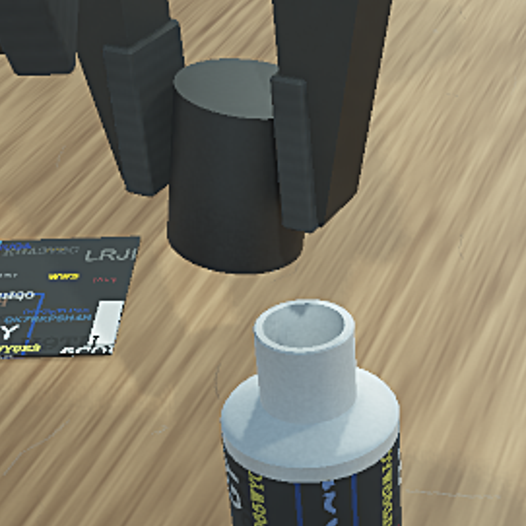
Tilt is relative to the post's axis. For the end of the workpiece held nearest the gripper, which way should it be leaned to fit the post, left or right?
left

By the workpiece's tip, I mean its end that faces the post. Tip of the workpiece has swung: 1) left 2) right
1

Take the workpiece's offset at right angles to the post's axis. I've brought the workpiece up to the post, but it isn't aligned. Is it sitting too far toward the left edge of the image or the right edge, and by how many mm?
The left edge, 10 mm

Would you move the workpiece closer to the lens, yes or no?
Yes

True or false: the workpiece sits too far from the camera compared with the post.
True

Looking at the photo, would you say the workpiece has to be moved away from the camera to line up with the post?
No
